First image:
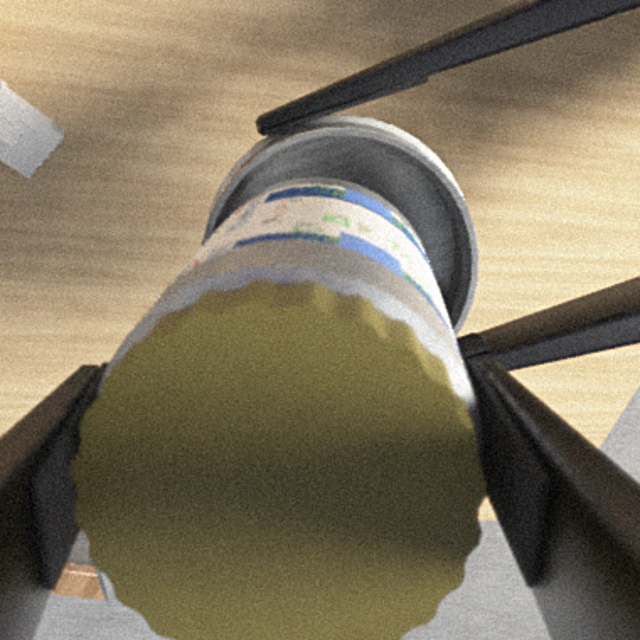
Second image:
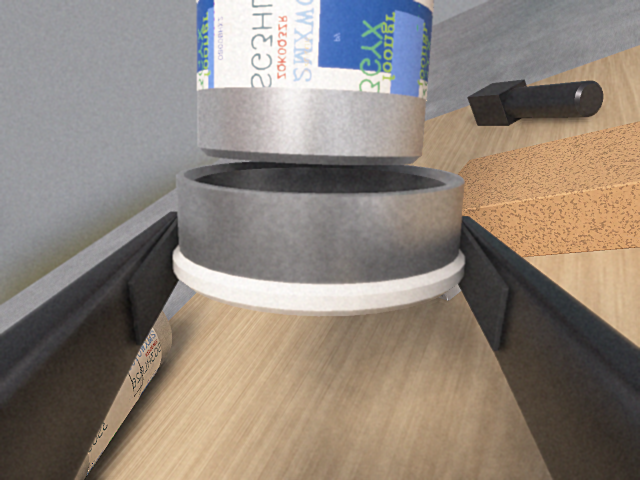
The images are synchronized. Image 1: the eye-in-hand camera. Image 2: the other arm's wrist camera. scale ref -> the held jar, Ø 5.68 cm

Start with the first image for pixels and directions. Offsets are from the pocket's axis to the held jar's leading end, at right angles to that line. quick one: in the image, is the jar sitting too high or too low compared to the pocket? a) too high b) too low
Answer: b
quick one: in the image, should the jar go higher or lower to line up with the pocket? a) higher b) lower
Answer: a
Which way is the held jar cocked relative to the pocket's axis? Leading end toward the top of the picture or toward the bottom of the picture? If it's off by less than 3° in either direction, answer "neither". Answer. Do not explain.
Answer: neither
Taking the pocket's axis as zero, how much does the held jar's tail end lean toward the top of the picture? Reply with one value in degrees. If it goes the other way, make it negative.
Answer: 0.5
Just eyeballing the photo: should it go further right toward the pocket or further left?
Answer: It should go further right.
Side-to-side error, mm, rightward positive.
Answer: -5.7 mm
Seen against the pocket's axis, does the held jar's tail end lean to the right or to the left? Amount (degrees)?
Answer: 2.7° left
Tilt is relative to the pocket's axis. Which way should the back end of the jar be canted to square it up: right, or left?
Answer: It should be canted right.
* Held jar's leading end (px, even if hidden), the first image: [315, 292]
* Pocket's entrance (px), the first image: [339, 272]
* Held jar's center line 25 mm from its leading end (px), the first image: [310, 320]
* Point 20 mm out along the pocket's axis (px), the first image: [341, 292]
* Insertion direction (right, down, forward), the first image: [0.03, -0.37, 0.93]
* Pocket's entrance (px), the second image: [320, 172]
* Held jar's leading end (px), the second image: [310, 158]
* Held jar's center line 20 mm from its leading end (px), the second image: [313, 77]
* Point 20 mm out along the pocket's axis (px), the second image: [321, 89]
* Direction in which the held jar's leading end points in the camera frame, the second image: [-0.04, 0.98, 0.20]
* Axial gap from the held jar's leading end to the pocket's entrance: 3.0 mm
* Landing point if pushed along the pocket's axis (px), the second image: [310, 169]
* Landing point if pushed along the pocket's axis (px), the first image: [315, 289]
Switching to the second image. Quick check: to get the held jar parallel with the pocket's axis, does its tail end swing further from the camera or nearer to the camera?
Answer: Nearer
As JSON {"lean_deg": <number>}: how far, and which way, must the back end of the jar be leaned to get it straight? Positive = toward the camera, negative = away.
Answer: {"lean_deg": 2.4}
